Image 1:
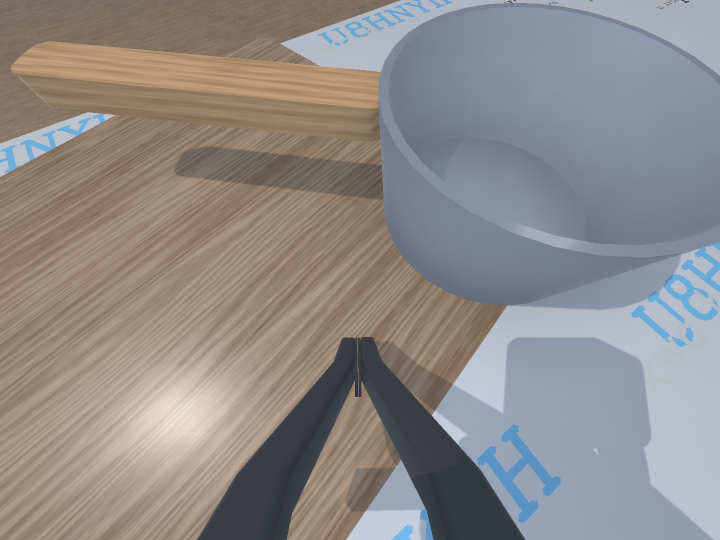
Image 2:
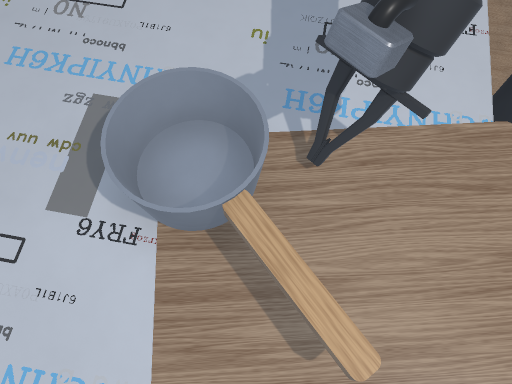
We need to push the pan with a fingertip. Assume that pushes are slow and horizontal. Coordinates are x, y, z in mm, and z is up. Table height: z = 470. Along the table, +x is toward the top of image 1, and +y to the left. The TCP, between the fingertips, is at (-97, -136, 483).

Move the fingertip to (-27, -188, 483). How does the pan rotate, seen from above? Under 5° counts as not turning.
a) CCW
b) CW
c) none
c

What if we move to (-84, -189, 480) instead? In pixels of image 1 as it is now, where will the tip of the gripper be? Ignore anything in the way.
(480, 317)

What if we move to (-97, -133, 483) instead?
(348, 348)

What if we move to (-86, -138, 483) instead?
(361, 321)

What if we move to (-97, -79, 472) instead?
(224, 351)

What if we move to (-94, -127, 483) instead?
(334, 340)

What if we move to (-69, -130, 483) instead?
(344, 282)

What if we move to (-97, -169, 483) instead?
(439, 348)
